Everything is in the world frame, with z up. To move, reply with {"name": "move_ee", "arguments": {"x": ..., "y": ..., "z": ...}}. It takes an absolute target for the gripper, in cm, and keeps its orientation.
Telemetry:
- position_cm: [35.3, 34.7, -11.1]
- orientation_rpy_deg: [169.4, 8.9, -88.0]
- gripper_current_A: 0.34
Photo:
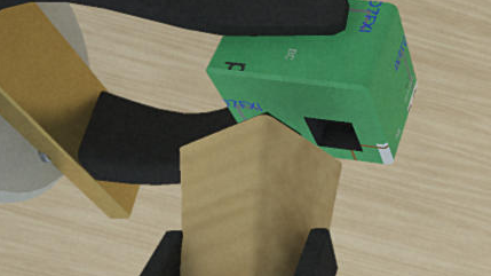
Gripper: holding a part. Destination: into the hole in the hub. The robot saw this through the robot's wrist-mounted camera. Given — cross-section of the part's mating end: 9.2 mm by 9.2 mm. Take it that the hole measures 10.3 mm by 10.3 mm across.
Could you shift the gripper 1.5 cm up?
{"name": "move_ee", "arguments": {"x": 35.3, "y": 34.7, "z": -9.6}}
